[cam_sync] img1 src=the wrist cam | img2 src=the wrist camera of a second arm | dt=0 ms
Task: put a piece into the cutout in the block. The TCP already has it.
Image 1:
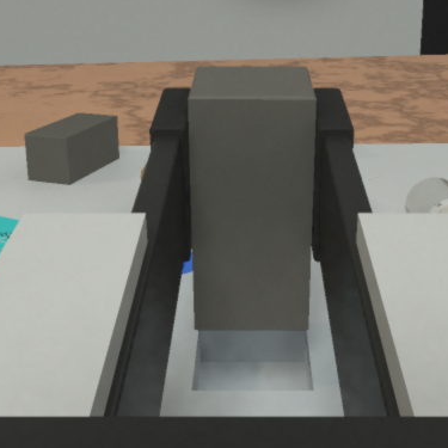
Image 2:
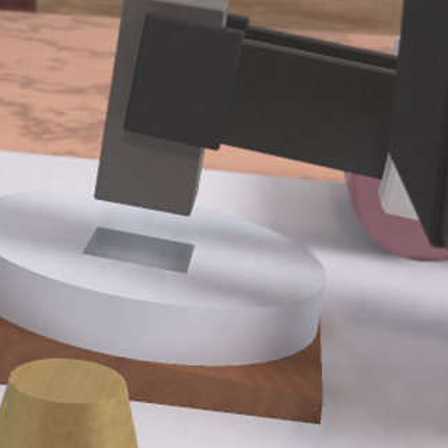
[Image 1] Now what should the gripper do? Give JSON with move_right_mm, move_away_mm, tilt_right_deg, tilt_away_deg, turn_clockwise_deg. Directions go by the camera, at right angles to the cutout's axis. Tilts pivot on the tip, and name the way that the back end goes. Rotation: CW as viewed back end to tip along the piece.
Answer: {"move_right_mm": 0.2, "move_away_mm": -0.3, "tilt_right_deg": 0, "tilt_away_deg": 0, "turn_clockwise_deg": 0}
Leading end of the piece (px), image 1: (251, 301)
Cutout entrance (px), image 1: (252, 354)
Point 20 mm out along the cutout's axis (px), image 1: (252, 267)
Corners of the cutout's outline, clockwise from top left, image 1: (199, 322), (305, 322), (313, 390), (191, 390)
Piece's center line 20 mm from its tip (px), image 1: (251, 209)
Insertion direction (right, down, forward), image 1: [0.00, 0.94, 0.35]
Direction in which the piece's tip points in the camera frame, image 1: [0.00, 0.94, 0.35]
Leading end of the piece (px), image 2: (146, 197)
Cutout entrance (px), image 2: (140, 249)
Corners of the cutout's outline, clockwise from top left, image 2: (97, 226), (195, 244), (186, 273), (81, 253)
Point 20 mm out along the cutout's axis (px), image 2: (153, 163)
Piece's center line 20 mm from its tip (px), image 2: (160, 109)
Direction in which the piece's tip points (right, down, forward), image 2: [-0.15, 0.98, 0.16]
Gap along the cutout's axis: 12.1 mm
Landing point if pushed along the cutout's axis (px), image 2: (138, 249)
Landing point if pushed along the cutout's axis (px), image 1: (251, 353)
